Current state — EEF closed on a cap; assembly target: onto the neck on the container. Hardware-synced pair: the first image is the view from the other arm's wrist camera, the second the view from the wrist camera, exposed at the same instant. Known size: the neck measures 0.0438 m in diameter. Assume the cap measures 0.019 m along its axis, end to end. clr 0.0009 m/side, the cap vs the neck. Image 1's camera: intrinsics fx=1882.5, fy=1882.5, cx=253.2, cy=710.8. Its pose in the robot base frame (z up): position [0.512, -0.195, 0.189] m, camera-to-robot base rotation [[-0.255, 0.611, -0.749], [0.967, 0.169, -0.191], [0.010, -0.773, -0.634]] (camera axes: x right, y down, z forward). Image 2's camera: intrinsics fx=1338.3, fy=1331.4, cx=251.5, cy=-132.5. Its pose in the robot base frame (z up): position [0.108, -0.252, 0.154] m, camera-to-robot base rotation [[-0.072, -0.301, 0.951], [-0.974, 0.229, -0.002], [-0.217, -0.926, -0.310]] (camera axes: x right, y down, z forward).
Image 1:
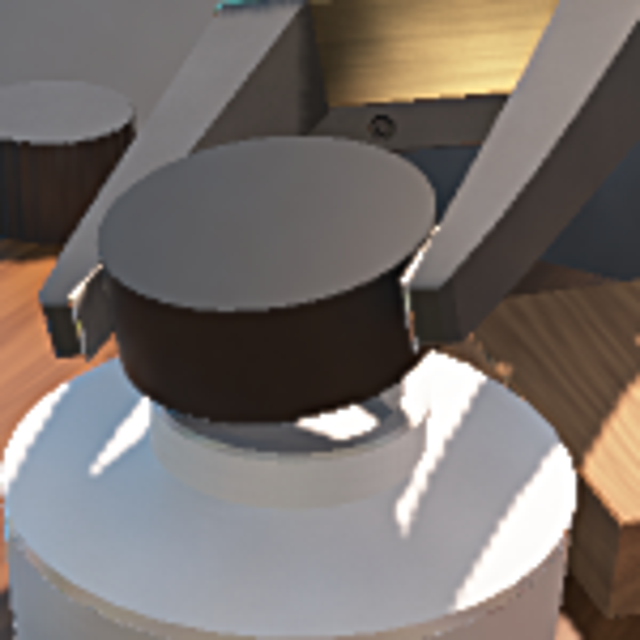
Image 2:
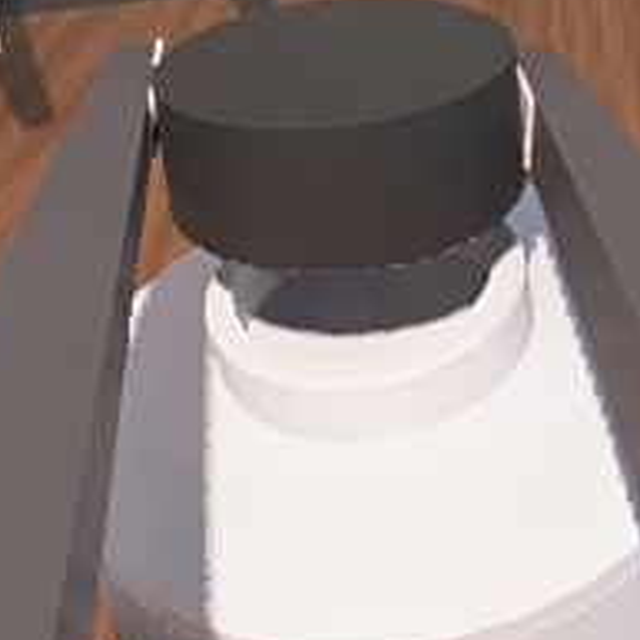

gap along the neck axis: 10.9 mm
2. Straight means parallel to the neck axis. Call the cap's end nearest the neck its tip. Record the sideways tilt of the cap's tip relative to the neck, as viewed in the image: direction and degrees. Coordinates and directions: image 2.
Left, 6°
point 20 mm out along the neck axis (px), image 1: [292, 261]
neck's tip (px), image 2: [361, 270]
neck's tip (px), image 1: [289, 382]
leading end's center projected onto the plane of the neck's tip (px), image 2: [361, 250]
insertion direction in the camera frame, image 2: [0.22, 0.93, 0.31]
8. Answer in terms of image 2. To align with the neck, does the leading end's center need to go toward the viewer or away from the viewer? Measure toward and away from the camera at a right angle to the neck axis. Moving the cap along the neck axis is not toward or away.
toward
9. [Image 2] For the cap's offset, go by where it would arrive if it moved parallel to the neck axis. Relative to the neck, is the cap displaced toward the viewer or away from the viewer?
Away from the viewer
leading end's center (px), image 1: [279, 330]
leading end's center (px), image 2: [346, 183]
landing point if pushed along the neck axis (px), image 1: [278, 395]
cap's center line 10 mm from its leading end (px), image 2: [338, 115]
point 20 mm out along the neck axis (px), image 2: [331, 143]
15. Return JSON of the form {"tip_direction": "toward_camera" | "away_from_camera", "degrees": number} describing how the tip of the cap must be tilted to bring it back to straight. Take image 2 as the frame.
{"tip_direction": "away_from_camera", "degrees": 6}
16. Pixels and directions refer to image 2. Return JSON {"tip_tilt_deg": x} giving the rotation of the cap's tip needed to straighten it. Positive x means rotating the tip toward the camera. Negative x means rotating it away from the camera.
{"tip_tilt_deg": -6}
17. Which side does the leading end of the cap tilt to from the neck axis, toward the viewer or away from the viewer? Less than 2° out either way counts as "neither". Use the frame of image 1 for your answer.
away
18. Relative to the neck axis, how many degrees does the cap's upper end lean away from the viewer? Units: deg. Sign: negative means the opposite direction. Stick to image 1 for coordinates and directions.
-4
